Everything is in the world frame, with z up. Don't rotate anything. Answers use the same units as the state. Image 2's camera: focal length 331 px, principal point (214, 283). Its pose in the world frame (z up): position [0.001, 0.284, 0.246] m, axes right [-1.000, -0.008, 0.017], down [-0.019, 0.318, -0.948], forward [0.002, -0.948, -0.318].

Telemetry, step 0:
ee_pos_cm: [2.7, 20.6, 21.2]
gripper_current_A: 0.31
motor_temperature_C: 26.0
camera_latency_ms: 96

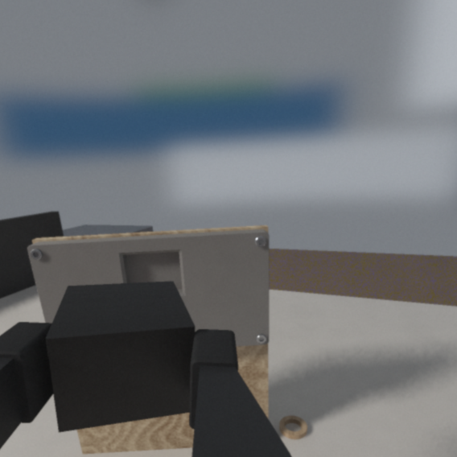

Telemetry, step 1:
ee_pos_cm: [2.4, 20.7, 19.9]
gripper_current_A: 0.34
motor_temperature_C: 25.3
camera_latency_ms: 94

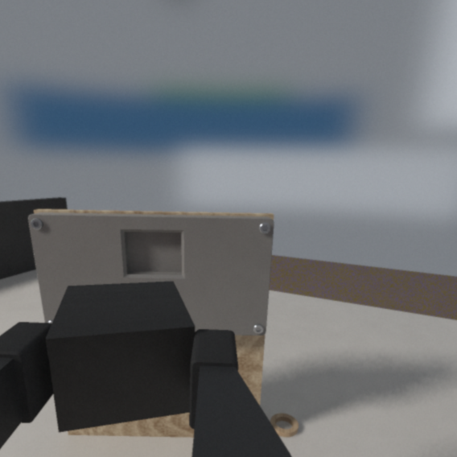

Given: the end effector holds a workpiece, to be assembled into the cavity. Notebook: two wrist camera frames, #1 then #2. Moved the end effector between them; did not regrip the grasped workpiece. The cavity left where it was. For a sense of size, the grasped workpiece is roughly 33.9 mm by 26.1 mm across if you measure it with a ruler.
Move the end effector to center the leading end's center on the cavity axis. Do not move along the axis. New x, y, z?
[3.1, 20.7, 19.9]
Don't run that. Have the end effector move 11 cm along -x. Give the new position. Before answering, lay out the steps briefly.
Now at [2.4, 20.7, 19.9]
Move by [-11.0, 0.0, 0.0]
x: 2.4 - 11.0 = -8.6
y: 20.7 + 0.0 = 20.7
z: 19.9 + 0.0 = 19.9
Final answer: [-8.6, 20.7, 19.9]
